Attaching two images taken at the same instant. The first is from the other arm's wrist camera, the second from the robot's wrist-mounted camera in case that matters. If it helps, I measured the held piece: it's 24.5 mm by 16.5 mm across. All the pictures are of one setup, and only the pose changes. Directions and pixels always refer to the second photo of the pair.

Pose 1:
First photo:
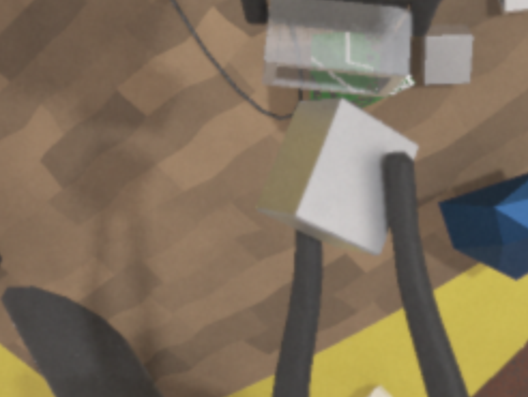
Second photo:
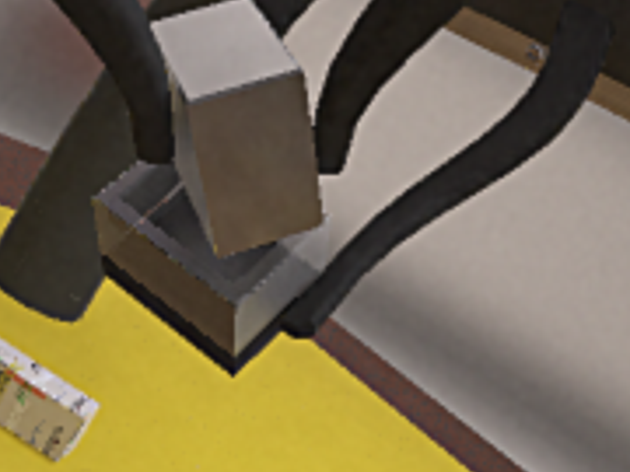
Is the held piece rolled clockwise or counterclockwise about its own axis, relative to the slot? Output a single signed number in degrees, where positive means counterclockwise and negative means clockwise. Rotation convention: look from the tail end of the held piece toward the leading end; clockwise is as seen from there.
-31
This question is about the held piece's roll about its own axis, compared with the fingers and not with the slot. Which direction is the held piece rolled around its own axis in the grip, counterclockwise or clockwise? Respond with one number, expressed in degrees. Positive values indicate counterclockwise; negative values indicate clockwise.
19
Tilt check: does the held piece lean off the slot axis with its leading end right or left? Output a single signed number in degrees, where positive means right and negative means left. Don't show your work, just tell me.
9
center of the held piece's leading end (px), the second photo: (246, 197)

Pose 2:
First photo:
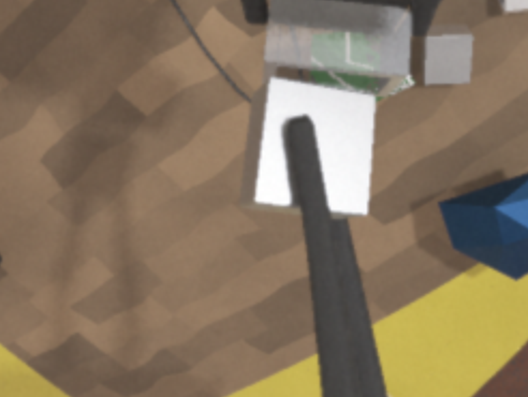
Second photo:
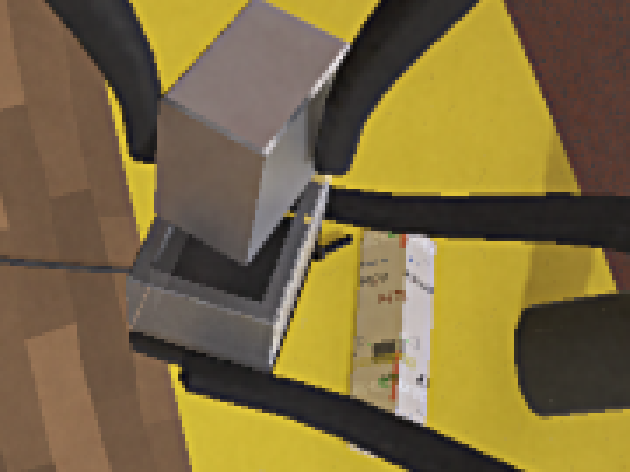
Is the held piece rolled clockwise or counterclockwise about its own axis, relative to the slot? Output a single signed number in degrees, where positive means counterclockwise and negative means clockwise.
-13
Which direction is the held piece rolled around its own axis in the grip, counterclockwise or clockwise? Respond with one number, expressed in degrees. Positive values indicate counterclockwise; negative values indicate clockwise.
-29
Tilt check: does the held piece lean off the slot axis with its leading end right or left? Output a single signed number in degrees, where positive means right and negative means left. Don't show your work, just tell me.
-3
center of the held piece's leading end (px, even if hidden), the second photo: (242, 187)

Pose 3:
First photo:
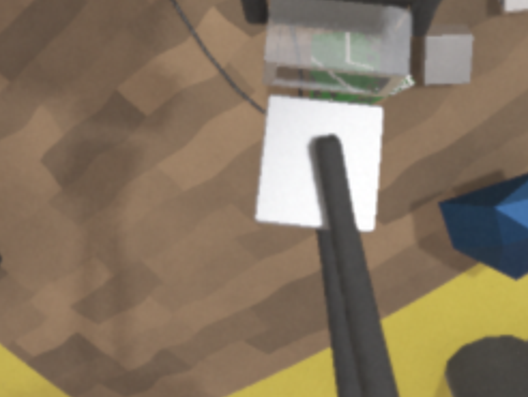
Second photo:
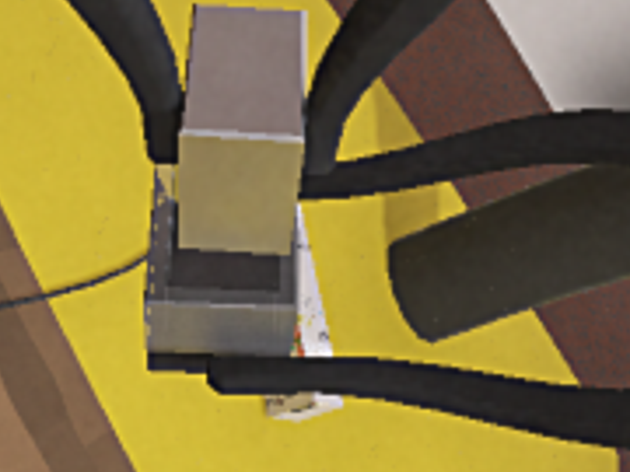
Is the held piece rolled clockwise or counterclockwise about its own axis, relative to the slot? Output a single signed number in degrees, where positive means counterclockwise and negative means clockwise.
-2
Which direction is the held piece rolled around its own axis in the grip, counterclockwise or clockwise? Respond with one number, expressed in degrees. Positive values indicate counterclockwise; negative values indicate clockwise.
0
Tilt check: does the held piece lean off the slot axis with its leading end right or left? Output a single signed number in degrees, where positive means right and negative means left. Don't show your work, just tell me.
0
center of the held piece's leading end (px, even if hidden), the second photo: (238, 188)

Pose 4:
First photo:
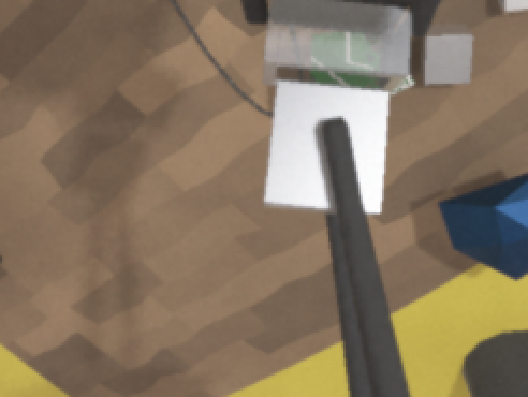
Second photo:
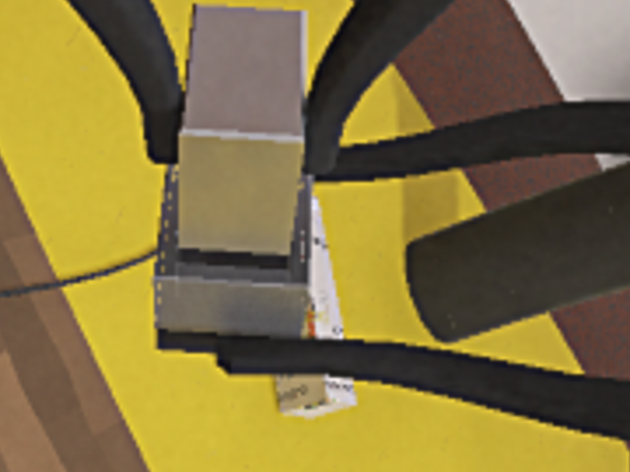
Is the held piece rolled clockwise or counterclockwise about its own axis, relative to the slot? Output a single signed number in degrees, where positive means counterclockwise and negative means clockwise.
0
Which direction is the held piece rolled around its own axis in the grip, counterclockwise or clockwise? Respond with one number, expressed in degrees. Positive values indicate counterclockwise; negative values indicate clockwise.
0
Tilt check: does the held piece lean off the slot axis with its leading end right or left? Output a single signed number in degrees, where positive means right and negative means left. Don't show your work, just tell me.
0
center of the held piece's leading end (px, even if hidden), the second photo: (238, 188)

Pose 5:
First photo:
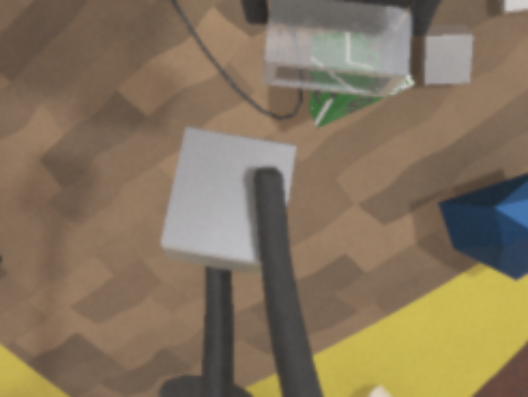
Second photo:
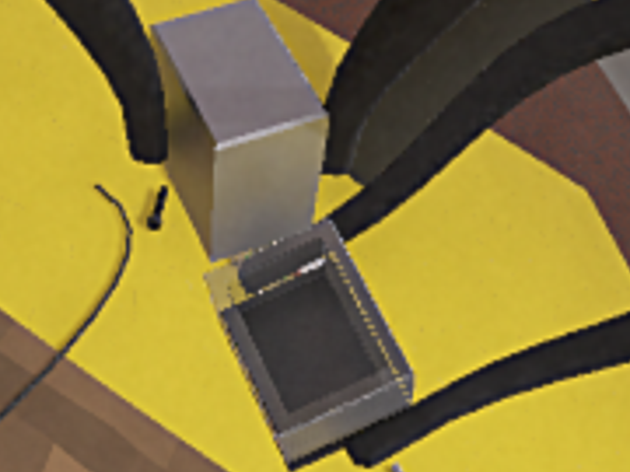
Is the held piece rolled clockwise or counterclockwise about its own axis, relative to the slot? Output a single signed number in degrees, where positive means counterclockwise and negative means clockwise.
0
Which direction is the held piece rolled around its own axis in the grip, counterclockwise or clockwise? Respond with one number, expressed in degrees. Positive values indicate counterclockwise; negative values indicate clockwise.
26
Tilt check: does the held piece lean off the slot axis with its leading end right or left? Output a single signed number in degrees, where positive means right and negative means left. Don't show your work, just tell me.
-11
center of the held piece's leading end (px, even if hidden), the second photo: (229, 187)
